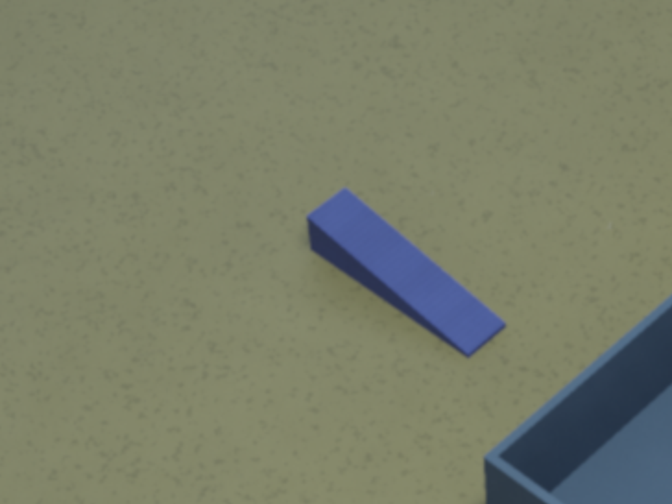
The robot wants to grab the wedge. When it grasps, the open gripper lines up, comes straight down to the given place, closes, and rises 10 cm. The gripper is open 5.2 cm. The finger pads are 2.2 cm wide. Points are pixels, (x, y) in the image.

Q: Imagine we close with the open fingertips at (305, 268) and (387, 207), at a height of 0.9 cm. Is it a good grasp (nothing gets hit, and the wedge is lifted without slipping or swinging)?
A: Yes
